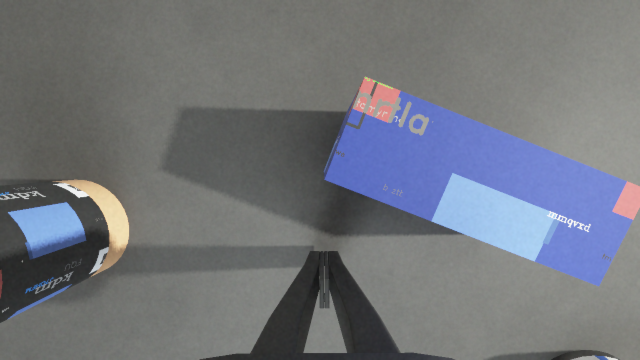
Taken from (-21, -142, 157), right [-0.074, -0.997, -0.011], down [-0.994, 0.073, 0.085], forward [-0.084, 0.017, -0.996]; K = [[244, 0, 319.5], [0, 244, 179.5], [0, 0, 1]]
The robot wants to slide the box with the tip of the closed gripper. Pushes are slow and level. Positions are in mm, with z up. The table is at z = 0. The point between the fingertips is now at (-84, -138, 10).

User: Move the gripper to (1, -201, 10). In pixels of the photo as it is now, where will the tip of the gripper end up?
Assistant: (420, 114)

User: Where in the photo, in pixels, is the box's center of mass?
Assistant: (442, 178)

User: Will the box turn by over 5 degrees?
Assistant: Yes.
